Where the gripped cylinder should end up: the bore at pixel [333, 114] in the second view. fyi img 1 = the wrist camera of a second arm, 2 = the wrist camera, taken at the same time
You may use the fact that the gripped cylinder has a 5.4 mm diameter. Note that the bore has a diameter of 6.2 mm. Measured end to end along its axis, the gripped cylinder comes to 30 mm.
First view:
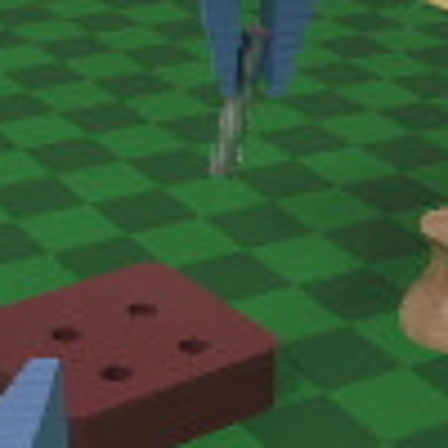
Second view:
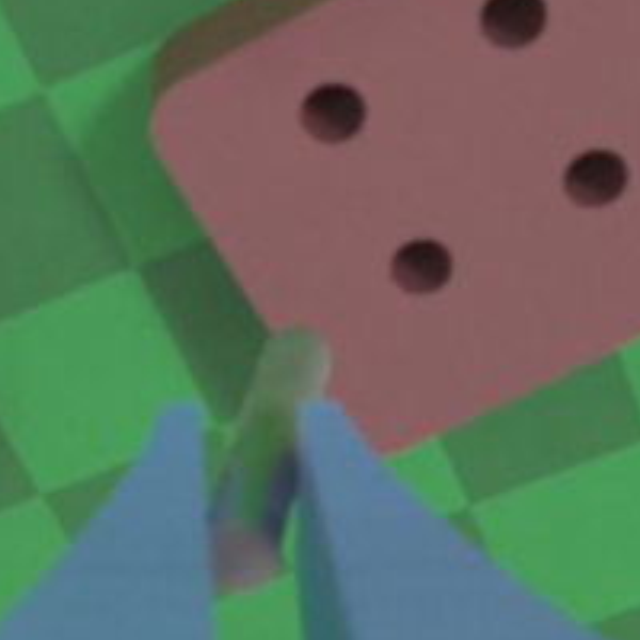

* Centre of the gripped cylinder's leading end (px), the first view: [221, 172]
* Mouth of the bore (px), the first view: [193, 345]
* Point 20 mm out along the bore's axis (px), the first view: [195, 256]
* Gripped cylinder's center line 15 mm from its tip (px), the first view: [239, 102]
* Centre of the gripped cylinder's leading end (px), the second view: [297, 355]
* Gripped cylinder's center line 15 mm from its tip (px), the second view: [269, 447]
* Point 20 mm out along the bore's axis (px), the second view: [352, 204]
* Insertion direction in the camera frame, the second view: [-0.02, -0.49, 0.87]
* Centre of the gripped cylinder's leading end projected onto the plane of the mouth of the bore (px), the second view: [273, 175]
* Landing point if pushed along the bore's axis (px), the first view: [217, 329]
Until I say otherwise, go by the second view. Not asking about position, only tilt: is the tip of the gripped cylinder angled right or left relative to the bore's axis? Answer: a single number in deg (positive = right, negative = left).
11
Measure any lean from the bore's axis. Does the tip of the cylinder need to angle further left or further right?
Further left
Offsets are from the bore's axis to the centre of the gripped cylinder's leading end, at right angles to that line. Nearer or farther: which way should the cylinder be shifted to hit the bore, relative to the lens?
Nearer
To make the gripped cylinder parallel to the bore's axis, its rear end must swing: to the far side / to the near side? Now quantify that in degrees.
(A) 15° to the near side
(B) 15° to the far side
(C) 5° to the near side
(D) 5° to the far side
D
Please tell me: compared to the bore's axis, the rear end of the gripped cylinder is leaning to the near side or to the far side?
Near side
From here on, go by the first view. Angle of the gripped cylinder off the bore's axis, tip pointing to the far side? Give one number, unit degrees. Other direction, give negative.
1
